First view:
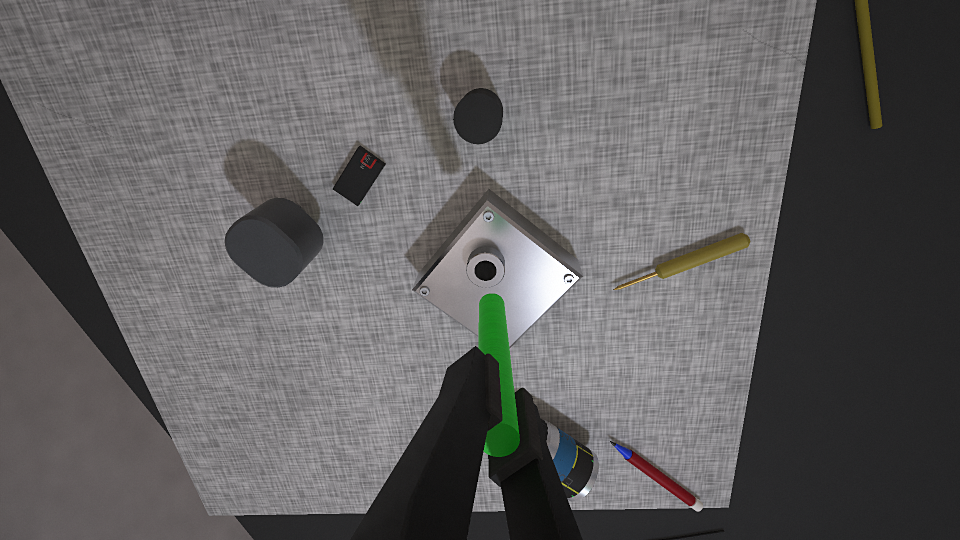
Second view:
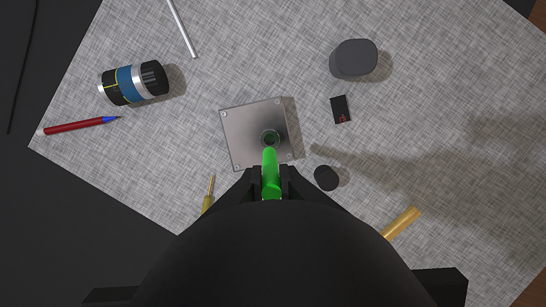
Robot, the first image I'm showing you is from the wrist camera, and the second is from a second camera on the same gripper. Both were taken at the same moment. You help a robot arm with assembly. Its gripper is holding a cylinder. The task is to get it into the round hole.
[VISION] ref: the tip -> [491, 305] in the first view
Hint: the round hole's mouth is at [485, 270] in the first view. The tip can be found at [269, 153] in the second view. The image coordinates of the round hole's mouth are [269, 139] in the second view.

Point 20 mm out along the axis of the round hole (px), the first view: [483, 288]
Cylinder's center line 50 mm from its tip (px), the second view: [270, 172]
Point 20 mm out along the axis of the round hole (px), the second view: [269, 142]
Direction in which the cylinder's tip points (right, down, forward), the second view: [-0.03, -0.26, 0.97]
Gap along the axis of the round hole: 0.0429 m
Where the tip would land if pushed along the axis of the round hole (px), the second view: [269, 145]
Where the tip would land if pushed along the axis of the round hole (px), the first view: [494, 263]
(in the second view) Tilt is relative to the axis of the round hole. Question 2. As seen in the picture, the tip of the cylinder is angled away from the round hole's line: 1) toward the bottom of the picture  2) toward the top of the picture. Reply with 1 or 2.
2
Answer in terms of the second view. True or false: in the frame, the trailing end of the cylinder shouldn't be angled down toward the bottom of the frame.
True
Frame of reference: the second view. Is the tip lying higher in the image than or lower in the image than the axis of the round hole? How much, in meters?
Lower, 0.0062 m
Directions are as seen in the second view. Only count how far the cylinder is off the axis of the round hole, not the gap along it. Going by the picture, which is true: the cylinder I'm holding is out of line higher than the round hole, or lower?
lower
